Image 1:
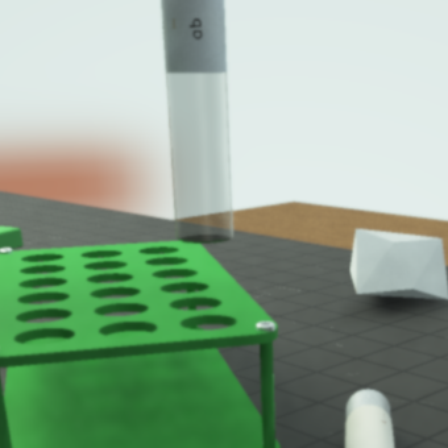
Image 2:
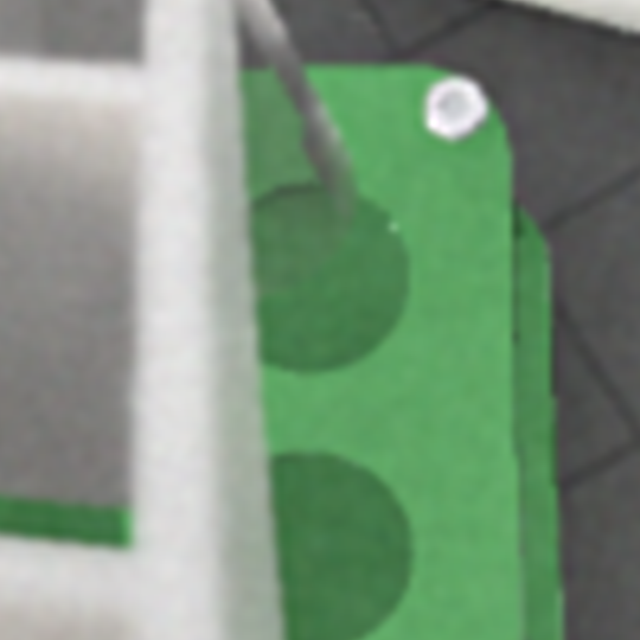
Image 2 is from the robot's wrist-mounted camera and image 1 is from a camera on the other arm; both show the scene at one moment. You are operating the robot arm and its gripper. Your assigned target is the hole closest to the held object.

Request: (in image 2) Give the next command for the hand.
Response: It's lined up and straight, so push it straight in.
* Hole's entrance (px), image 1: (208, 322)
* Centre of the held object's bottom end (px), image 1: (204, 238)
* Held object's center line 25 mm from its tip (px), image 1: (201, 165)
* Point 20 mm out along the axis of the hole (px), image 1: (205, 268)
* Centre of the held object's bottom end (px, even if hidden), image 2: (250, 194)
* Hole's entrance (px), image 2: (309, 276)
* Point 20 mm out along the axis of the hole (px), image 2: (272, 228)
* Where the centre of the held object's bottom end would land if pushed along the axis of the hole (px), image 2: (309, 272)
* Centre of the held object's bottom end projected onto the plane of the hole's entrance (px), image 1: (209, 322)
